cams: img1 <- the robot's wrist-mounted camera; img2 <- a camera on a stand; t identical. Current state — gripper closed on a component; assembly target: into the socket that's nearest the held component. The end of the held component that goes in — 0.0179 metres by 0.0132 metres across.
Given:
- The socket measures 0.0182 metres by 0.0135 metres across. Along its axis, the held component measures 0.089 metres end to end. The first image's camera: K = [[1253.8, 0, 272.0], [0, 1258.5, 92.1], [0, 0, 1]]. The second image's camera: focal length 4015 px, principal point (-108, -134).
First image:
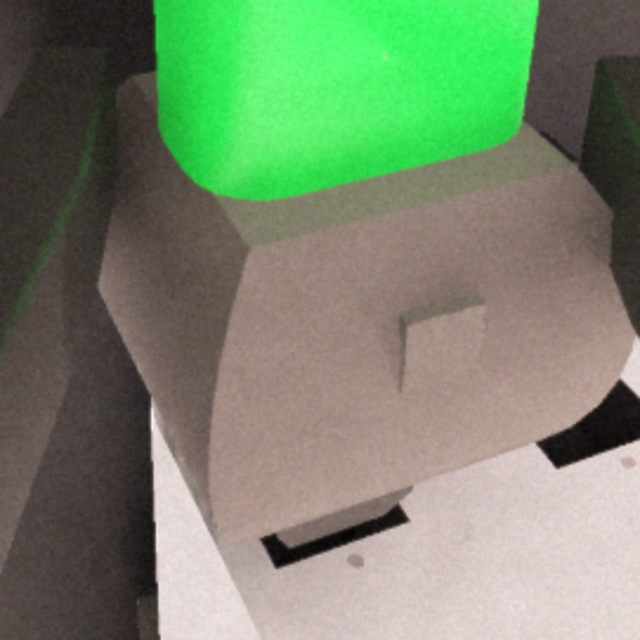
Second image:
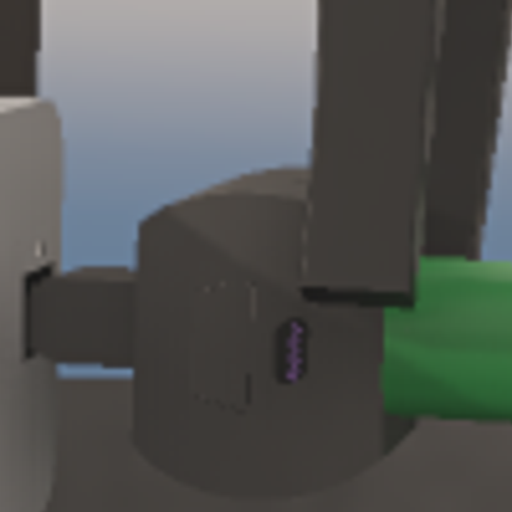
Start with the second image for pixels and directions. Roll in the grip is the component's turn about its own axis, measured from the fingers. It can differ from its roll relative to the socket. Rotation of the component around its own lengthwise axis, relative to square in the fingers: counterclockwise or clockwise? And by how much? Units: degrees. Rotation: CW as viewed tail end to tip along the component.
Counterclockwise, 23.8°
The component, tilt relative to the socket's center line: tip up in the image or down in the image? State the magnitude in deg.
Up, 0.2°
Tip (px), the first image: (320, 503)
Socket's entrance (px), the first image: (320, 504)
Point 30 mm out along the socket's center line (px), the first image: (331, 318)
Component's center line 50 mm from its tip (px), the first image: (339, 168)
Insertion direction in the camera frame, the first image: [-0.02, 0.86, 0.51]
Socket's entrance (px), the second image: (38, 311)
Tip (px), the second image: (39, 311)
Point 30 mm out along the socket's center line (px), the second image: (229, 323)
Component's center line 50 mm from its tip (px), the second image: (361, 332)
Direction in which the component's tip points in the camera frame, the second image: [-0.96, -0.03, 0.28]
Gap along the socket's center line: 0.2 mm
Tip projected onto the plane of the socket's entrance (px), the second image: (38, 311)
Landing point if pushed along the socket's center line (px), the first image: (320, 504)
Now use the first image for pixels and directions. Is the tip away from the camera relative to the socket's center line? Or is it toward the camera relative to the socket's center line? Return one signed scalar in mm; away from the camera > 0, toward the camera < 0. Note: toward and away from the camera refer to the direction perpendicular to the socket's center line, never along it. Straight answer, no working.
0.0
